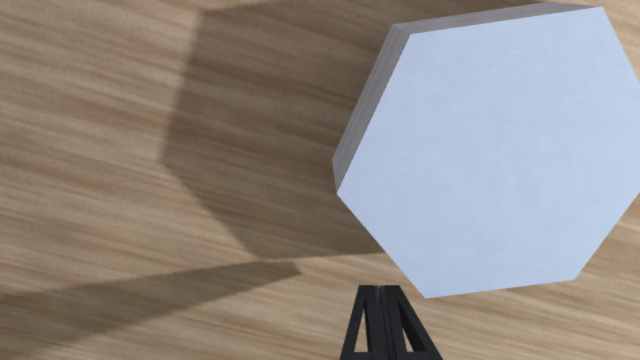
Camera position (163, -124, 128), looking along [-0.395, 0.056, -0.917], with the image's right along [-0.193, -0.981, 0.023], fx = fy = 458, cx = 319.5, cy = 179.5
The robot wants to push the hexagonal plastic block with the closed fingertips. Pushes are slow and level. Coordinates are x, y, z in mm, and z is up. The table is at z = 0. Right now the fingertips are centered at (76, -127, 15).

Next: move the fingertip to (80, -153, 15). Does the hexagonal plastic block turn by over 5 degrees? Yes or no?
Yes
